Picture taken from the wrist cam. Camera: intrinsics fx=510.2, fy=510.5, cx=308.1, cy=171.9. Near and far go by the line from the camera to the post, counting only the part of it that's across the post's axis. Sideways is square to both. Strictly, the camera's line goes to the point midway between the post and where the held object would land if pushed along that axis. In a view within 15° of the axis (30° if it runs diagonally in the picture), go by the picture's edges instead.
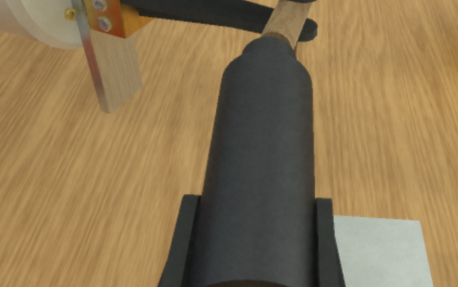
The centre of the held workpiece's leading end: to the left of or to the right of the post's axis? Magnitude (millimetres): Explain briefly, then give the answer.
Leading end at (269, 60), post at (274, 48)
Gap along the axis ≈ 6.8 mm
Pushed straight on, it lands at (274, 48)
Its miss has a component of 0.2 px to the left
Scale that way ≈ 3.42 px/mm
Offset = 0.2 / 3.42 = 0.1 mm
=> Left, 0.1 mm

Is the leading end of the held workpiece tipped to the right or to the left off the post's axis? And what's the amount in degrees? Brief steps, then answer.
Leading end at (269, 60)
50 mm back along its center line: (259, 194)
If it were straight, that would be at (214, 178)
The difference has a component of 47.5 px to the right
At about 4.61 px/mm, that's 47.5 / 4.61 = 10.3 mm
Its back end leans asin(10.3 / 50) = 12° that way, so its leading end points to the left
=> Left, 12°

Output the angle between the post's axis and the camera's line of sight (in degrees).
32°

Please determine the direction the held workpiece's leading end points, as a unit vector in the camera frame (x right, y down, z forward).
[-0.01, -0.74, 0.67]

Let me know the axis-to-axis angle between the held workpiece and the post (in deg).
12°
